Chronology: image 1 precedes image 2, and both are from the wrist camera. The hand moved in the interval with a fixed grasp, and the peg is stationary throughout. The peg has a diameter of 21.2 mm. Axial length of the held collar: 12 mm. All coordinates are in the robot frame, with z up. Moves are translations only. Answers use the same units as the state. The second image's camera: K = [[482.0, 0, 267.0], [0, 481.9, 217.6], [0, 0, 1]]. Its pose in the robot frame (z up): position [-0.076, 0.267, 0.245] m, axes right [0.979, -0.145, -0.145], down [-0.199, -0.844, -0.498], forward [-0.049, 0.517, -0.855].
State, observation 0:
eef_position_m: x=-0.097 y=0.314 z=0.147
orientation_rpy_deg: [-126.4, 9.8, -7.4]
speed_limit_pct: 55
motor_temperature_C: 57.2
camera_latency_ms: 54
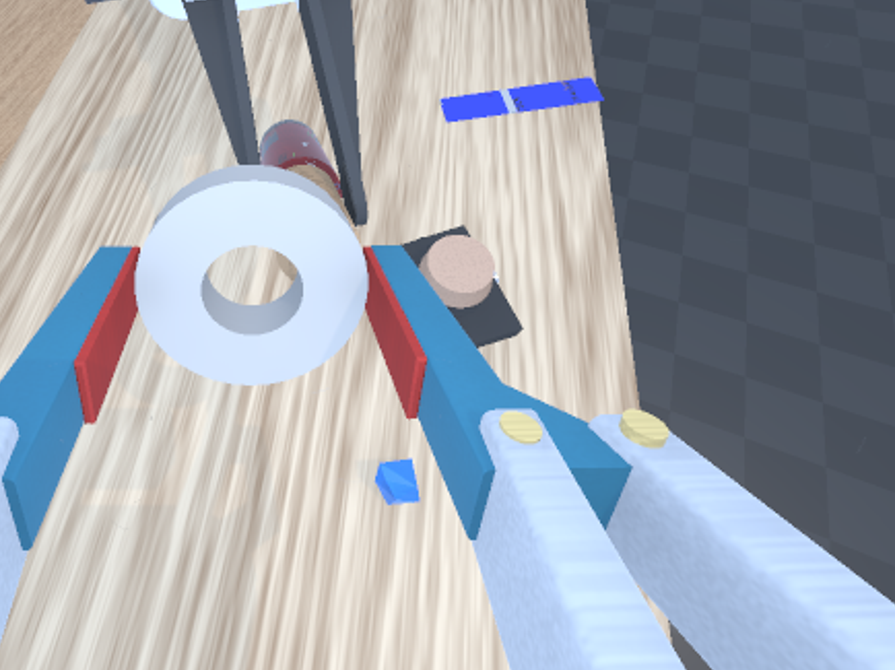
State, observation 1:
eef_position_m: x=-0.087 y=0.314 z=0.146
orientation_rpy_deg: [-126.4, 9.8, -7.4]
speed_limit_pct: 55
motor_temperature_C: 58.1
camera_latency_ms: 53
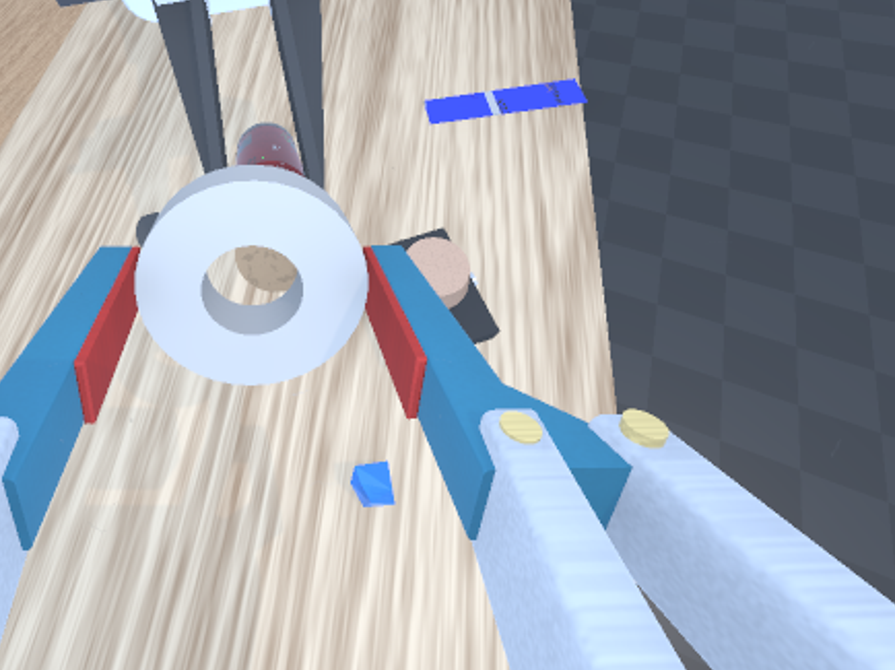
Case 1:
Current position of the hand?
x=-0.087 y=0.314 z=0.146

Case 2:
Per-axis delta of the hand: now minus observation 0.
x=0.010 y=0.000 z=-0.001

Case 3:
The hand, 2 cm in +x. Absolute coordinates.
x=-0.067 y=0.314 z=0.146
